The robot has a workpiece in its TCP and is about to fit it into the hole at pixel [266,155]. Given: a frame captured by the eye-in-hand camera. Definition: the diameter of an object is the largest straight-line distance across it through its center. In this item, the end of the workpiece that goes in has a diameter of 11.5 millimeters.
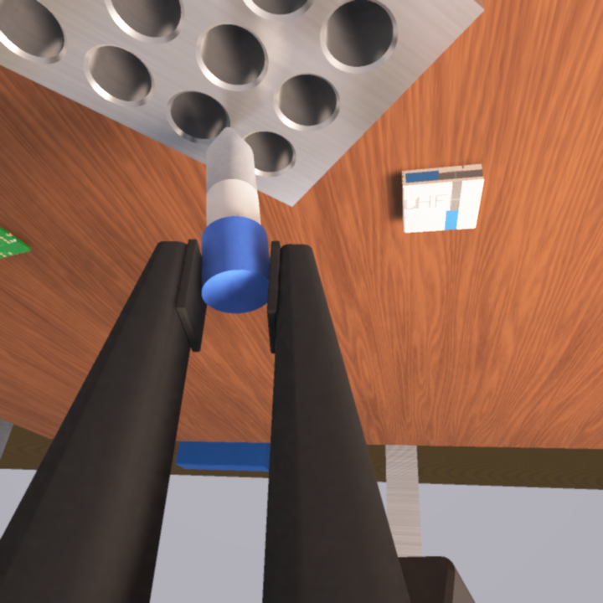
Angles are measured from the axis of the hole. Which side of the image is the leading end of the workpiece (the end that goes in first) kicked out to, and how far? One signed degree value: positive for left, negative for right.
10°
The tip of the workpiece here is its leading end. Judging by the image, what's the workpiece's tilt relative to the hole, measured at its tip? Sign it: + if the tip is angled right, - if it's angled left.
-10°
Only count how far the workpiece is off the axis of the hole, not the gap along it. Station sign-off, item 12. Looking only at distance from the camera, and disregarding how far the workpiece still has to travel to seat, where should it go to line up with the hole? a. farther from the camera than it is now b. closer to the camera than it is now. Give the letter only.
a
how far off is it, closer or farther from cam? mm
closer, 6.7 mm
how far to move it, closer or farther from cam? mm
farther, 6.7 mm
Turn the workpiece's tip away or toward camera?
toward
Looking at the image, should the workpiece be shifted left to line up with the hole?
No
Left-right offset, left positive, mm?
11.0 mm
